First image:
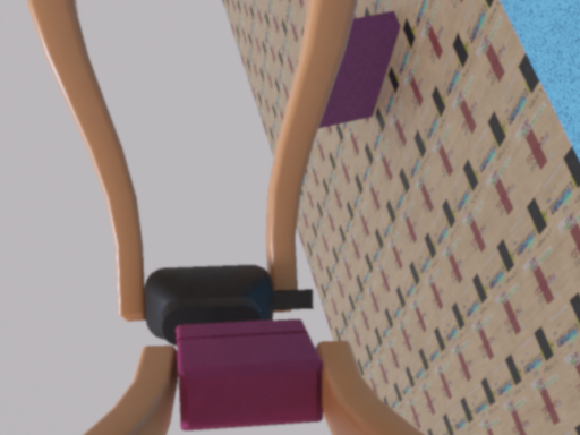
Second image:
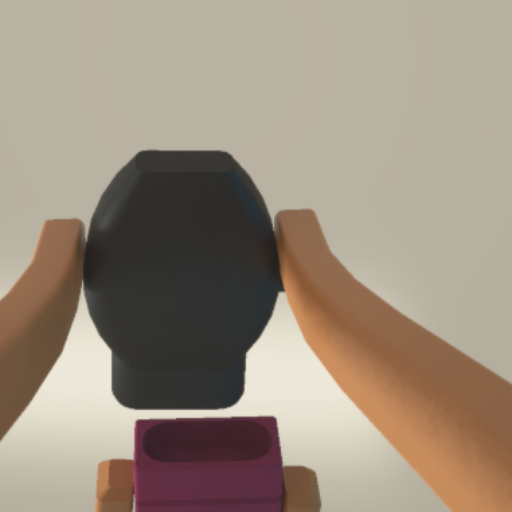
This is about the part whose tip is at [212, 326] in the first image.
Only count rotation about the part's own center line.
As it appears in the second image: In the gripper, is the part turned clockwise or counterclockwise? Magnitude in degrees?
0.3° counterclockwise

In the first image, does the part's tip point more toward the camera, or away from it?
toward
